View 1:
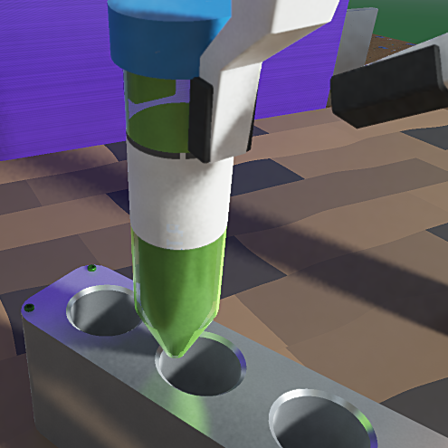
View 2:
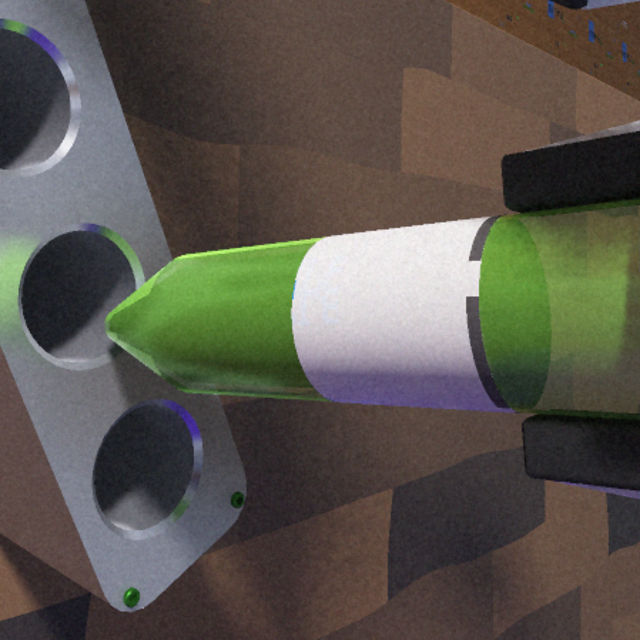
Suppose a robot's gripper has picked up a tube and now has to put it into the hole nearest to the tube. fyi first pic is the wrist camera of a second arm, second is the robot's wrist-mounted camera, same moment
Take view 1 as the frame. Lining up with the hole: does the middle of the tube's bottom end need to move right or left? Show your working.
Tip at (175, 350), hole at (200, 361)
Gap along the axis ≈ 2.2 mm
Pushed straight in, it lands at (174, 355)
Its miss has a component of 26.0 px left
Scale that way ≈ 2.75 px/mm
Offset = 26.0 / 2.75 = 9.5 mm
=> right

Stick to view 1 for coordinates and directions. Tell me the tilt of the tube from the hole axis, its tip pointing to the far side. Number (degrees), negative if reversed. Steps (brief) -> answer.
If it were straight, the tube would be seen about 47° from end-on
It's seen about 39° from end-on
Its rear end leans 47 - 39 = 8° to the near side, so its tip points to the far side
=> +8

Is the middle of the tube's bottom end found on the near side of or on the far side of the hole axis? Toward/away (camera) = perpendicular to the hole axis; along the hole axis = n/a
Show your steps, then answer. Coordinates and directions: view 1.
View 1: tip at (175, 350), hole at (200, 361)
View 2: tip at (116, 325), hole at (86, 296)
Let g be the gap along the axis, d the offset away from view 1's camera, and s the offset to the right in view 1
s ≈ -9.5 mm
In view 1 it looks 2.4 mm out along the axis: 0.72 g + 0.7 d + 0.02 s = 2.4
In view 2 it looks 7.4 mm out along the axis: 0.52 g - 0.44 d - 0.73 s = 7.4
Solving: g = 2.2 mm, d = 1.5 mm
=> far side

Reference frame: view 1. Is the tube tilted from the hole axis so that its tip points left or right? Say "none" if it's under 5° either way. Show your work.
Tip at (175, 350)
50 mm back along its center line: (177, 245)
If it were straight, that would be at (184, 234)
The difference has a component of 5.4 px left
At about 3.22 px/mm, that's 5.4 / 3.22 = 1.7 mm
Its rear end leans asin(1.7 / 50) = 2° that way, so its tip points right
=> none
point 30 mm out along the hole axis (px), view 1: (208, 296)
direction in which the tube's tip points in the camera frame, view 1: [0.04, 0.77, 0.63]
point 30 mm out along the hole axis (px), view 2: (168, 302)
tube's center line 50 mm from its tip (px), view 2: (293, 319)
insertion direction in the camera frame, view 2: [-0.67, 0.02, 0.74]
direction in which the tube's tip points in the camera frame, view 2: [-0.74, 0.10, 0.66]
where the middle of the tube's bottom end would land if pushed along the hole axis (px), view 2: (111, 324)

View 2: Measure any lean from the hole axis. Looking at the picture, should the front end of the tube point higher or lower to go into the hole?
higher
